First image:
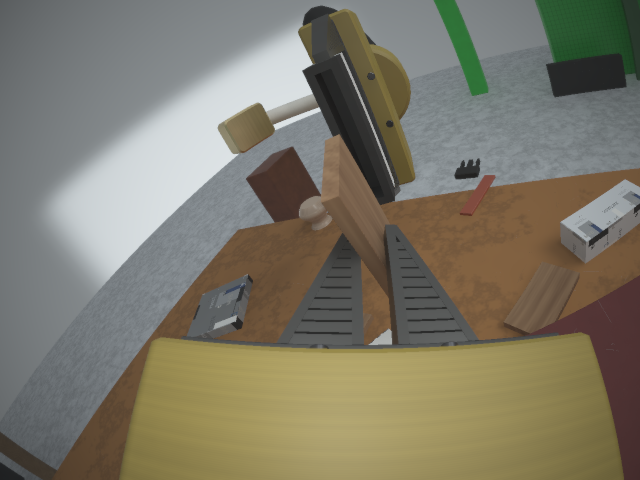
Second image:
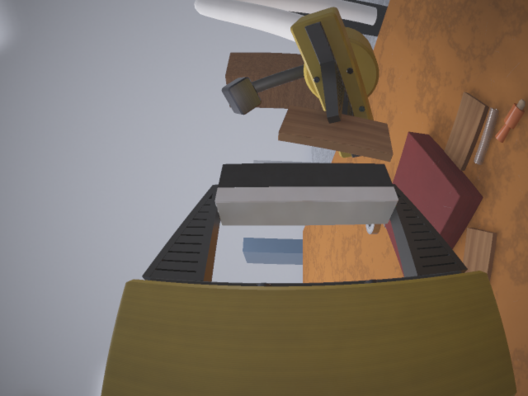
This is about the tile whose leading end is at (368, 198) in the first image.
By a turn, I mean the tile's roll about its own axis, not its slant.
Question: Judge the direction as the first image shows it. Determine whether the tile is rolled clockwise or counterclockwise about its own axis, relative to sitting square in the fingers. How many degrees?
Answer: Counterclockwise, 27 deg
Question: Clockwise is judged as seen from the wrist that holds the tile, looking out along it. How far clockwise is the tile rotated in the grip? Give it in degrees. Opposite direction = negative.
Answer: -27
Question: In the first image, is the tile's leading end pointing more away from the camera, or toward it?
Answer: Away
